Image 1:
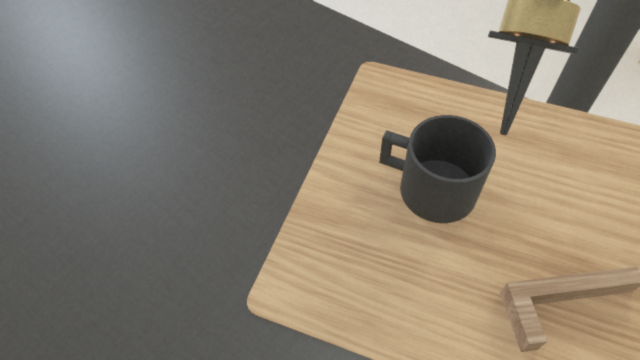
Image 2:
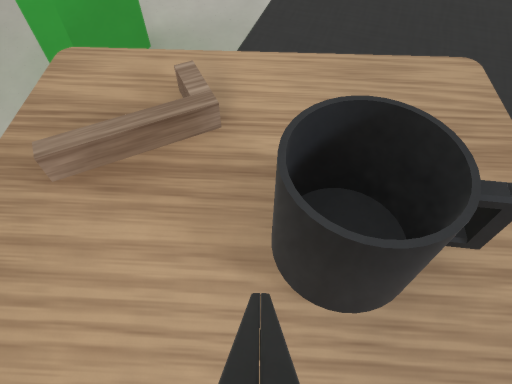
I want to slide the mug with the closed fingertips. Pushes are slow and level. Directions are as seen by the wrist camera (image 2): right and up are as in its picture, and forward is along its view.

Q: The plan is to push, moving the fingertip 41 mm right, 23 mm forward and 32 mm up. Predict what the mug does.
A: It slides along with almost no turn.

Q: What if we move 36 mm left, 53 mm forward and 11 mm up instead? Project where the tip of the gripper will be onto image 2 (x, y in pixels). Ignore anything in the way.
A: (193, 248)

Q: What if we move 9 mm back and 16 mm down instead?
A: (260, 348)
